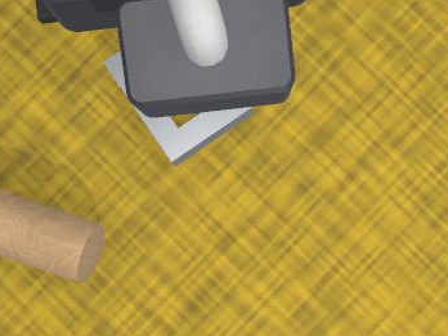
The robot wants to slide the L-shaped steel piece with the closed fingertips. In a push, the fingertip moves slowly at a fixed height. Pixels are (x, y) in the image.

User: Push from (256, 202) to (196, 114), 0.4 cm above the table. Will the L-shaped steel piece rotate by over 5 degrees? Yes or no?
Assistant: Yes

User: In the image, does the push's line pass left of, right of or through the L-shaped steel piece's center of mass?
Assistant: Right of it

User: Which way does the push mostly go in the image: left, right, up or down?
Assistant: up
